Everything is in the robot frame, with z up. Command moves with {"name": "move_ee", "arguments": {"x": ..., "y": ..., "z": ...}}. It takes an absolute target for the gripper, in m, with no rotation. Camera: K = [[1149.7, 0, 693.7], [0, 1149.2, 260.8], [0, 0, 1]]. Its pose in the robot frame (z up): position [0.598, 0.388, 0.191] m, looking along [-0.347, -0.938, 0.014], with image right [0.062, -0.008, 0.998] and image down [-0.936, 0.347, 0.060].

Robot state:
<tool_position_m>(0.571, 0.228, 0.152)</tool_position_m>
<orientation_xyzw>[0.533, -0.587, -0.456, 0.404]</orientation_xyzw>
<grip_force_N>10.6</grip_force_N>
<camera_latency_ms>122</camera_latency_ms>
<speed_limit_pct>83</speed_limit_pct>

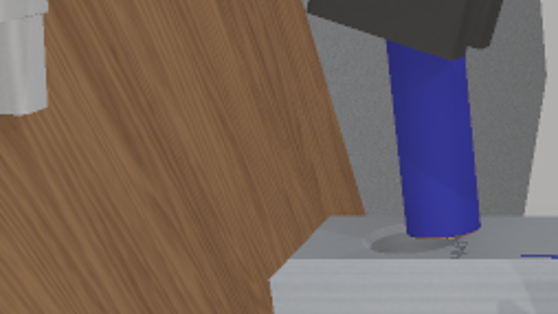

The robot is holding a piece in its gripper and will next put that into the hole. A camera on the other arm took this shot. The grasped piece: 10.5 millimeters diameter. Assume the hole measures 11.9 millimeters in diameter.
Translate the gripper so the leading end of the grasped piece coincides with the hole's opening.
{"name": "move_ee", "arguments": {"x": 0.570, "y": 0.228, "z": 0.147}}
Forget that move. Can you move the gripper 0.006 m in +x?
{"name": "move_ee", "arguments": {"x": 0.577, "y": 0.228, "z": 0.152}}
